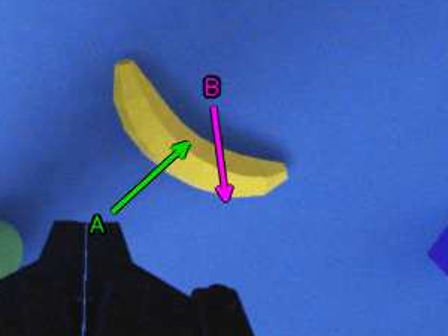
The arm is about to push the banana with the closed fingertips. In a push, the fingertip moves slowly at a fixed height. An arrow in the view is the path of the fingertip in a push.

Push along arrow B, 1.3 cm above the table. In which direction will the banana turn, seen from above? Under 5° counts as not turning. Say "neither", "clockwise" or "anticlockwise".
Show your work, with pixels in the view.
The push goes from (213, 107) to (225, 199).
In the view, it goes mostly down.
The center of mass is at (189, 147).
The push's line passes right of the center of mass.
Pushing down, right of the center of mass, turns it clockwise.
Answer: clockwise
